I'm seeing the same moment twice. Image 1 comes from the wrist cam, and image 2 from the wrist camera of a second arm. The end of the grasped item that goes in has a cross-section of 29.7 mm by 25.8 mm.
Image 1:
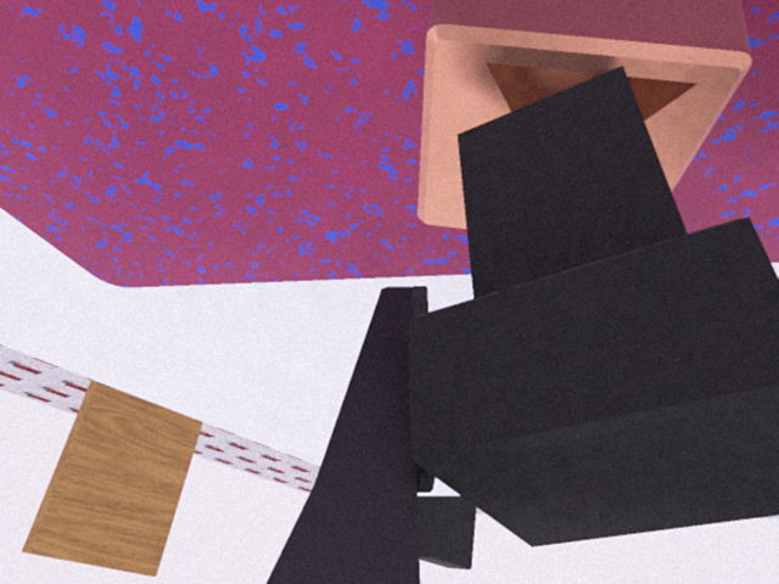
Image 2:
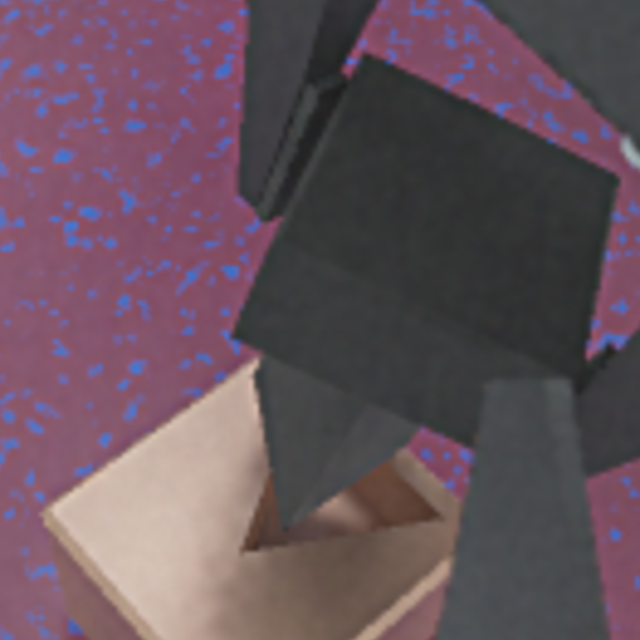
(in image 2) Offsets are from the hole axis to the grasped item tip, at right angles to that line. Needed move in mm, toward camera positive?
2.6 mm
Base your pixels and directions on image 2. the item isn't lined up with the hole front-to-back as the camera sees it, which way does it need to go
forward, toward the camera
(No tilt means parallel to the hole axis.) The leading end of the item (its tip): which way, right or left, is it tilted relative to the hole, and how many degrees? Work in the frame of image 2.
Left, 12°
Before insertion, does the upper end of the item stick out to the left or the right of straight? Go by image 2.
right
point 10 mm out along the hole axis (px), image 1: (574, 157)
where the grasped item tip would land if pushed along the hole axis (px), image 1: (550, 115)
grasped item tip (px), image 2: (313, 451)
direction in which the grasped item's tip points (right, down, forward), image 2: [-0.27, 0.51, 0.82]
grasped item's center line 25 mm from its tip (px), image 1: (573, 235)
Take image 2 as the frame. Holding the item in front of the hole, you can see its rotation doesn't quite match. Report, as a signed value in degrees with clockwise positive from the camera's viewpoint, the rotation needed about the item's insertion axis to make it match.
+29 degrees
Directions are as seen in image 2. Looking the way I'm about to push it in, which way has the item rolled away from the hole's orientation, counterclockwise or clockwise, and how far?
Counterclockwise, 29°.
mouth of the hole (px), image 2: (329, 482)
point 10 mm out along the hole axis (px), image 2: (336, 453)
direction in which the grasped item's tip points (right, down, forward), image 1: [0.00, -0.80, 0.59]
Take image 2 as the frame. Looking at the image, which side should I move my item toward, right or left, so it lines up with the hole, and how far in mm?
Right, 3.8 mm
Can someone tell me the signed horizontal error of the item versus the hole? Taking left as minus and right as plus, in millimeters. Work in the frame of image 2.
-3.8 mm
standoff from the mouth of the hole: 4.7 mm
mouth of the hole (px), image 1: (575, 116)
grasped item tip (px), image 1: (549, 133)
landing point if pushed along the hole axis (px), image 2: (311, 465)
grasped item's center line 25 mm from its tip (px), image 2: (361, 375)
